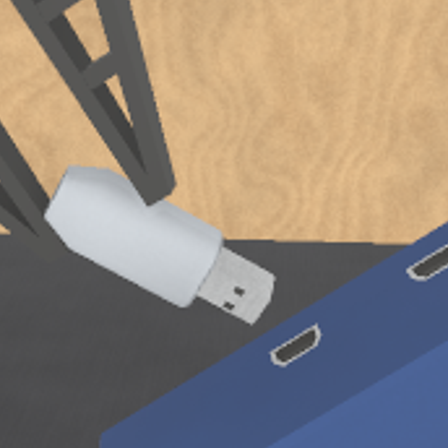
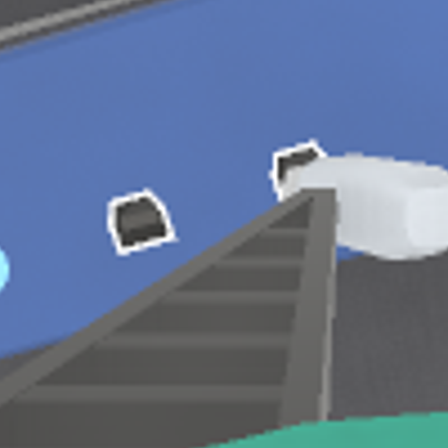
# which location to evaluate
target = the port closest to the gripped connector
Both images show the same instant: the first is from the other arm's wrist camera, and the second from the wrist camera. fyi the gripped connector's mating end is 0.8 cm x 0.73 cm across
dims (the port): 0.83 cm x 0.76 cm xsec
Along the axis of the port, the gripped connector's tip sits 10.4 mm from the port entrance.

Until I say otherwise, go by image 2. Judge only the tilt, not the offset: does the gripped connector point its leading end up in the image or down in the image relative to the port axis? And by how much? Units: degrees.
7.6° down

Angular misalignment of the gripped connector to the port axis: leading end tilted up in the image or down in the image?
down

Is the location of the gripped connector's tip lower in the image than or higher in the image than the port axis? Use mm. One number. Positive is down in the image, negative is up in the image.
0

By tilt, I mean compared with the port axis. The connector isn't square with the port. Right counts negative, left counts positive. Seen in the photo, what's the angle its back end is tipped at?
-27.3°

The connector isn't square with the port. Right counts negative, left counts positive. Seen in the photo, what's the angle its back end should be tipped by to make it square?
27.3°

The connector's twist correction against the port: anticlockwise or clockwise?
The twist correction is anticlockwise.
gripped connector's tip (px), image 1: (262, 302)
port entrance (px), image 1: (296, 347)
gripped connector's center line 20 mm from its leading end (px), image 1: (163, 249)
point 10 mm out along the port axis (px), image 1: (268, 302)
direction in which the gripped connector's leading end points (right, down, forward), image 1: [0.86, 0.41, 0.29]
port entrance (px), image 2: (302, 173)
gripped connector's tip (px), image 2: (305, 188)
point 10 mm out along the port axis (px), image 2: (298, 188)
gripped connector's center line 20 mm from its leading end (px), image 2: (363, 201)
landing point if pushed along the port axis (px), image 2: (308, 173)
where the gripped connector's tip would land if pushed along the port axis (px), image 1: (291, 349)
